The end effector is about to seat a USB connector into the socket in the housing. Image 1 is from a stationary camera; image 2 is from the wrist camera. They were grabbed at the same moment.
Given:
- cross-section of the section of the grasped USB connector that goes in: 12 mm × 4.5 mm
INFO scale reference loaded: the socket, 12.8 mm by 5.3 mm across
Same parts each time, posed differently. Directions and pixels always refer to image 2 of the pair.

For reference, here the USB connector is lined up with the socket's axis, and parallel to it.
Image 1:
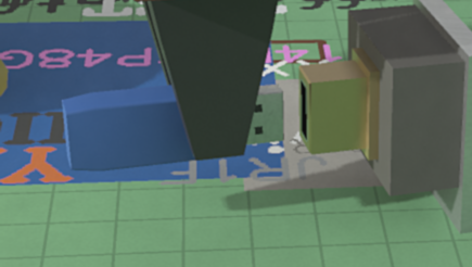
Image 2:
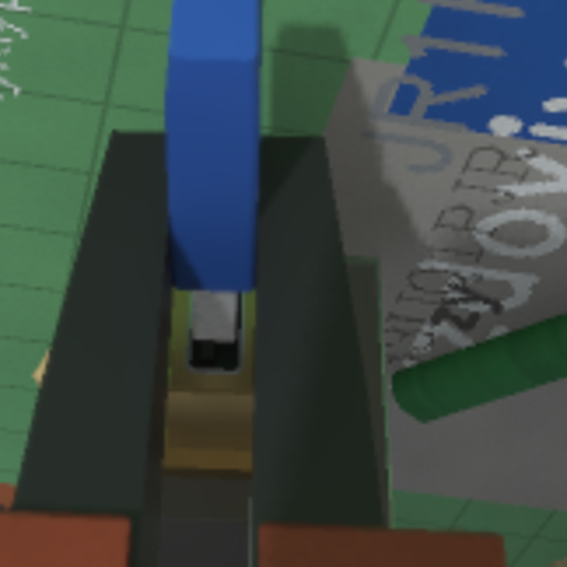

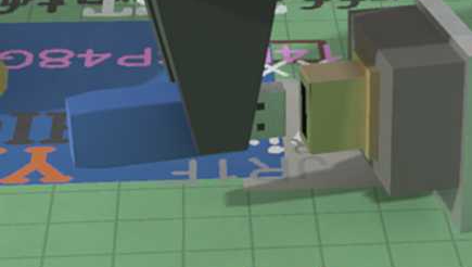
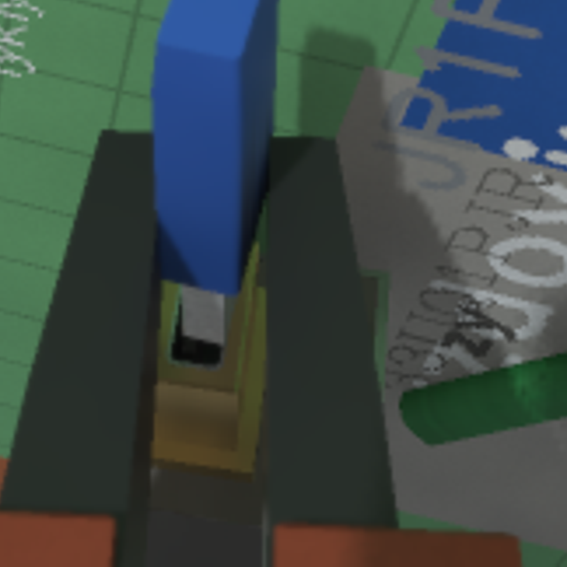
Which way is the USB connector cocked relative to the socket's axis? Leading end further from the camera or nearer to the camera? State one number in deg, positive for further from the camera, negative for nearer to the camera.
-1
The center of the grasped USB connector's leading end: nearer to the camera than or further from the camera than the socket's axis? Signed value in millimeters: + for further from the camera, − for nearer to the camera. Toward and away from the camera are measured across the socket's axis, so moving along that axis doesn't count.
0
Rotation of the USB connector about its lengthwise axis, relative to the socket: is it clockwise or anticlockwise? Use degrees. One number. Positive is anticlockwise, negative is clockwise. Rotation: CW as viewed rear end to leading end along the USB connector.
-6
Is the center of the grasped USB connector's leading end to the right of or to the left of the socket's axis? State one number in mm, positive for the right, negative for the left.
2
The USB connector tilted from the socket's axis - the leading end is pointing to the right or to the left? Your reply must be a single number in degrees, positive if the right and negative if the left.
0
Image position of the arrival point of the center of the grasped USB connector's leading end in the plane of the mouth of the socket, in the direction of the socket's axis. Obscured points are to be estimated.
(217,310)
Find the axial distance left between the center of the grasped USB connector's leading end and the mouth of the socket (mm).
4

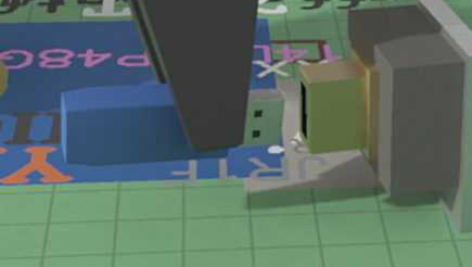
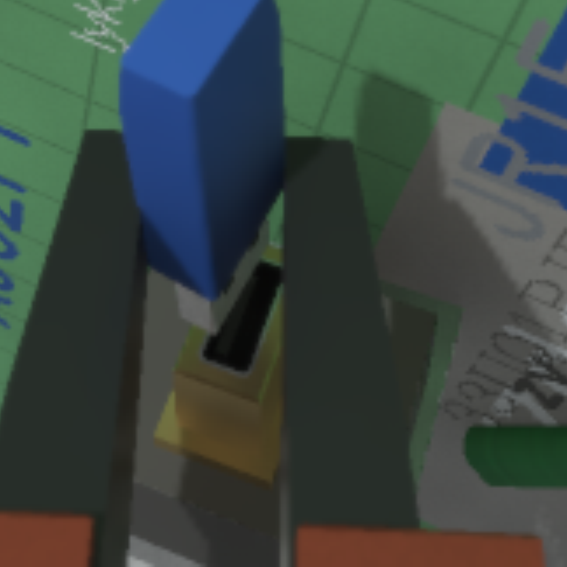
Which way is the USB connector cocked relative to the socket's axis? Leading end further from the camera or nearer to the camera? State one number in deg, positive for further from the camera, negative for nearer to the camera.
3
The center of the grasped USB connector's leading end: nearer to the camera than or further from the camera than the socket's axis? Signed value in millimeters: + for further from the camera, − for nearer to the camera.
1
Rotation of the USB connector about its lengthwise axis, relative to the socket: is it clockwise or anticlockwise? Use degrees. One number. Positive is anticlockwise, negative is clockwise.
-9
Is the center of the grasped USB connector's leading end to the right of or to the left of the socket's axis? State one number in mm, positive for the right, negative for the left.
-2
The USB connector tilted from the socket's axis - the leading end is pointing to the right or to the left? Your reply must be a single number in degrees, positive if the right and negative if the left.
2
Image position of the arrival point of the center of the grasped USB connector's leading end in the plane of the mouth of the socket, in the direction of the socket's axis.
(226,305)
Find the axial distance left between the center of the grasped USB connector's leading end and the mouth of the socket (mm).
6

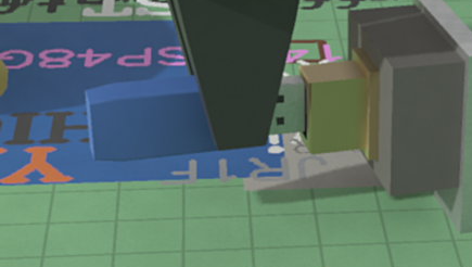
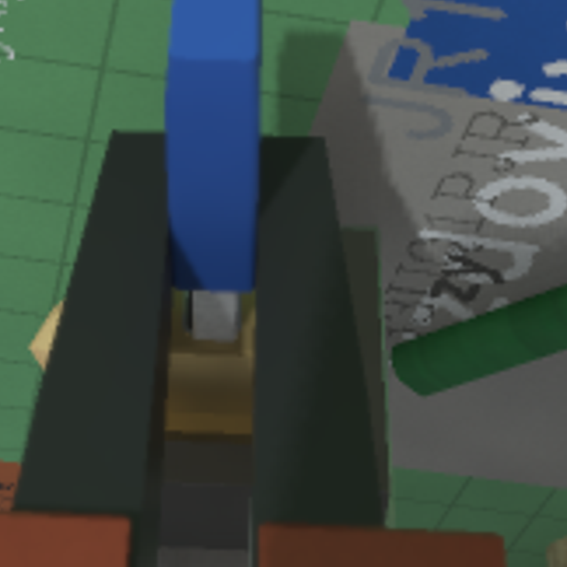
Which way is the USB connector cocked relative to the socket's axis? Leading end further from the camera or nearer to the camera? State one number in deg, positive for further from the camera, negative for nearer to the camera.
0
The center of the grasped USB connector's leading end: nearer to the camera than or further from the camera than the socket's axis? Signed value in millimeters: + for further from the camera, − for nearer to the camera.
-2
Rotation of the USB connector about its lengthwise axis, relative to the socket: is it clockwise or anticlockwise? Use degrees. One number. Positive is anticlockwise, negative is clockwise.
0
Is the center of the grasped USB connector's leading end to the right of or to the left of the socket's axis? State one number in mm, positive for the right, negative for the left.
0
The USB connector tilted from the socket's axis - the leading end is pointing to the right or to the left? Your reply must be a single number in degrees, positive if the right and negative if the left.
0
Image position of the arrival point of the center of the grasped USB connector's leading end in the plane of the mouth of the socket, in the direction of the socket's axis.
(216,287)
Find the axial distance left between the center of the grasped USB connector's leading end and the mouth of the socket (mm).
0

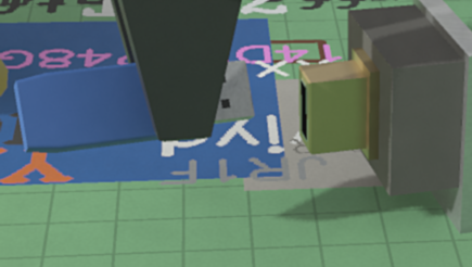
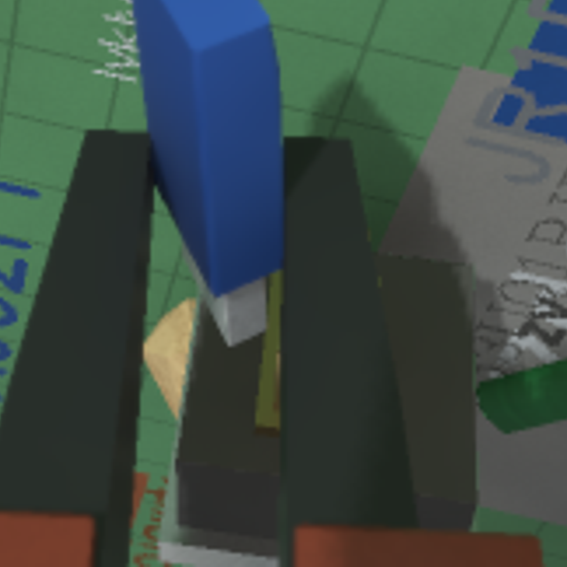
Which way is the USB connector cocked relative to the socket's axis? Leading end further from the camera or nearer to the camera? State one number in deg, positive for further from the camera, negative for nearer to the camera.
0
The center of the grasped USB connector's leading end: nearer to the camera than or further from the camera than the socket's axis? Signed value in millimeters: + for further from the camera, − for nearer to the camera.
-11
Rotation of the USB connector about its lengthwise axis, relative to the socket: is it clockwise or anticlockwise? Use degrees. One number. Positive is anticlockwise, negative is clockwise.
33
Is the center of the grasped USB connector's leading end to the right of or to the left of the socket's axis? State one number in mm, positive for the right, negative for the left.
-11
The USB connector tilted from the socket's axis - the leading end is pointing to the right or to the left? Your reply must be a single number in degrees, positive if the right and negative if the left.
3
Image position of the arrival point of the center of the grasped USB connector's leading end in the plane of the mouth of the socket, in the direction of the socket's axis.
(223,365)
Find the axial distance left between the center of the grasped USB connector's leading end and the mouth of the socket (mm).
15
